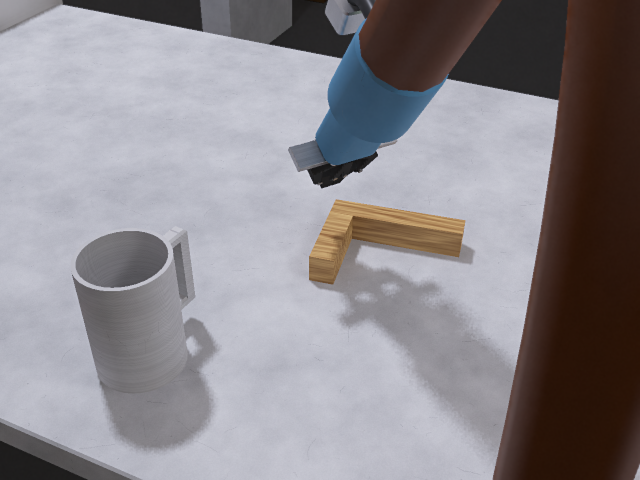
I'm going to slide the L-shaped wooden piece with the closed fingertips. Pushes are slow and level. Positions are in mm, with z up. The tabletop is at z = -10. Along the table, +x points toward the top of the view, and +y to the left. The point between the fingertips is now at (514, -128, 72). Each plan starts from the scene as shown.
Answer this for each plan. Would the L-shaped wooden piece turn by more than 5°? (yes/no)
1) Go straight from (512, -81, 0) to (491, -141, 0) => yes
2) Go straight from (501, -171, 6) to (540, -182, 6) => no
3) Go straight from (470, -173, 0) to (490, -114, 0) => yes
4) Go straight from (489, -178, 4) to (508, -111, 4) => yes
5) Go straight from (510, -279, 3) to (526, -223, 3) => yes
